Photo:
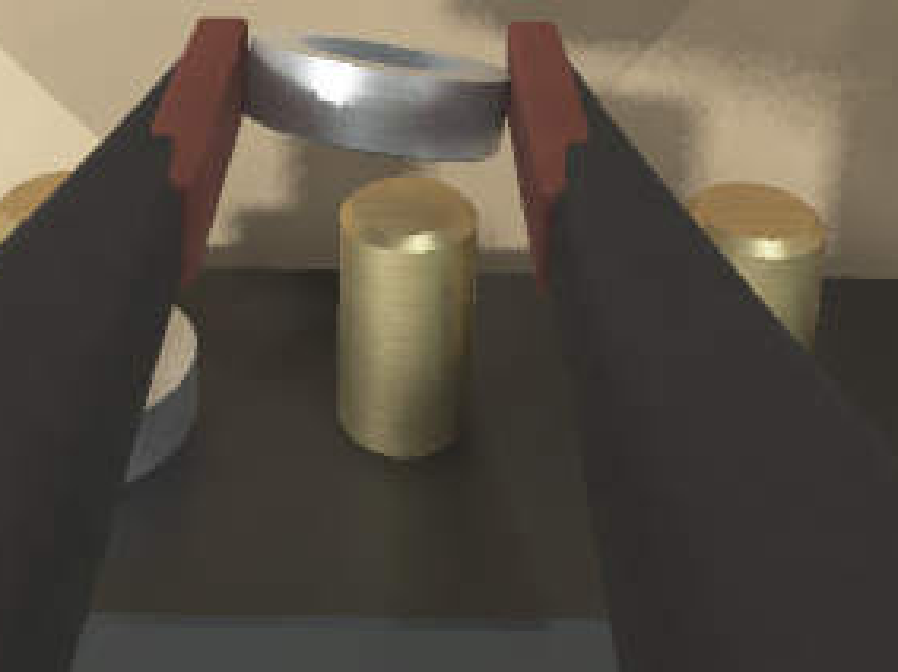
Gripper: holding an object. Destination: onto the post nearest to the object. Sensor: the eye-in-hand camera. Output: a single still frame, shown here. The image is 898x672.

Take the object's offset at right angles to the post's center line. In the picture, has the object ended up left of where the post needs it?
Yes

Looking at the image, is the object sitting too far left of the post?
Yes

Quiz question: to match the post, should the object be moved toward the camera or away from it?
Away from it

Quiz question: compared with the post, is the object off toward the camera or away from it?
Toward it

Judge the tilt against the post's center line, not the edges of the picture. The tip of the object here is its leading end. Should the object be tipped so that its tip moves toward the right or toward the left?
Its tip should move toward the right.

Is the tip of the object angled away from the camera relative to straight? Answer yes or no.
no

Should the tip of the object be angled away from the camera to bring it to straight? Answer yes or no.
yes
